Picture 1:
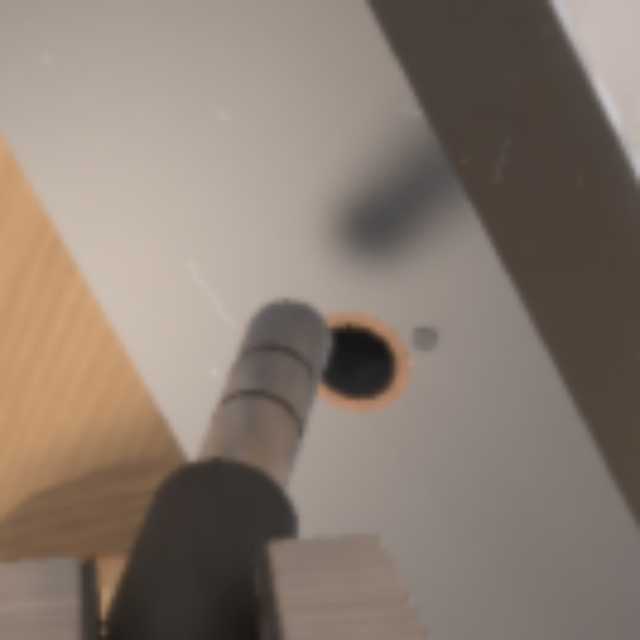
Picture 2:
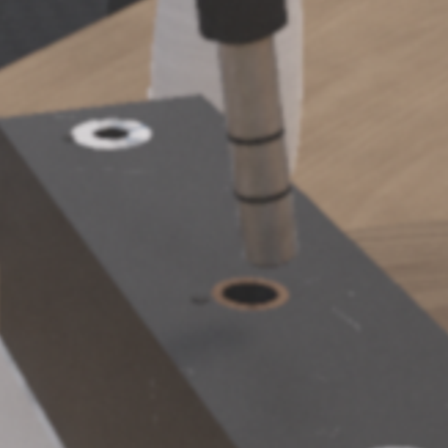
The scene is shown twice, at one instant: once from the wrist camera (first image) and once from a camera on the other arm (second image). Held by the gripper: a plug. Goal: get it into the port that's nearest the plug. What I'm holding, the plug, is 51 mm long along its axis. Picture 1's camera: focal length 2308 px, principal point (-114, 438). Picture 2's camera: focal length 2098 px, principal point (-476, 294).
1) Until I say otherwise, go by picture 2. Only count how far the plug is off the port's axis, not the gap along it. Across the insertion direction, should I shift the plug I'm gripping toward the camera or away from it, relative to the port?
I should shift it away from the camera.
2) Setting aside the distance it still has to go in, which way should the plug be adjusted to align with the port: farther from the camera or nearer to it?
Farther
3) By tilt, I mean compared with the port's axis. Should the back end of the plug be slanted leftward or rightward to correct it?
It should be slanted rightward.
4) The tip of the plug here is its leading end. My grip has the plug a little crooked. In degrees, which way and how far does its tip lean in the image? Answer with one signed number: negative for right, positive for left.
-8°
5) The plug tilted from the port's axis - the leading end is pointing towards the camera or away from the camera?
away
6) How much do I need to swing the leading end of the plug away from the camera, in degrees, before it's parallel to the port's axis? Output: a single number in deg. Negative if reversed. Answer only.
-3
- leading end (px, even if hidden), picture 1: (290, 332)
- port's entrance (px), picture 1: (354, 362)
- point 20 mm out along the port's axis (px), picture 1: (283, 493)
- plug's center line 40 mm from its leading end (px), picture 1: (195, 604)
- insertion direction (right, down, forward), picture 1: [0.41, -0.50, 0.76]
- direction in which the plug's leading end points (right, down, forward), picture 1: [0.29, -0.45, 0.84]
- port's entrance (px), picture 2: (250, 293)
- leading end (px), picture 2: (270, 259)
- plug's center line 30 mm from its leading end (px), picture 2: (243, 26)
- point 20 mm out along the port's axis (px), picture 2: (257, 143)
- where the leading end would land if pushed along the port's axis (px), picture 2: (267, 318)
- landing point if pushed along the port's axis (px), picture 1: (318, 286)
